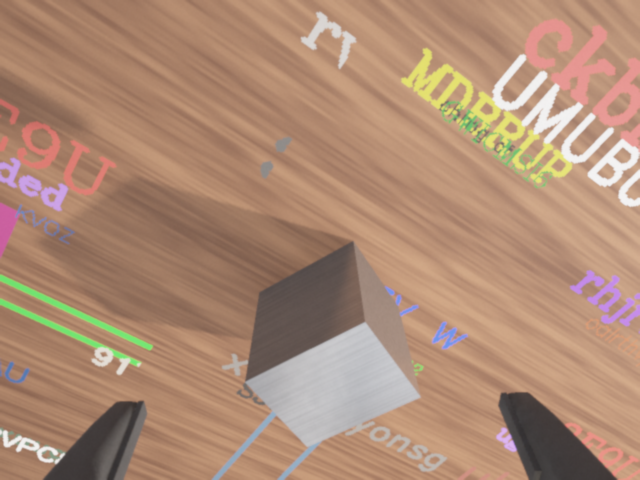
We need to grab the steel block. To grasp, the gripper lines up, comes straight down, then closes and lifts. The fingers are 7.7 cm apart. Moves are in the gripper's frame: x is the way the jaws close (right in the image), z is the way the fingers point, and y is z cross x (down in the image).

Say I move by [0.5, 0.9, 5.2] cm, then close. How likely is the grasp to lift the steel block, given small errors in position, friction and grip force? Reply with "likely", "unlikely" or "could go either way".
could go either way

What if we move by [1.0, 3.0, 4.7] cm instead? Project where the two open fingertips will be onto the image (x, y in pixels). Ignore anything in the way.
[234, 360] and [467, 355]
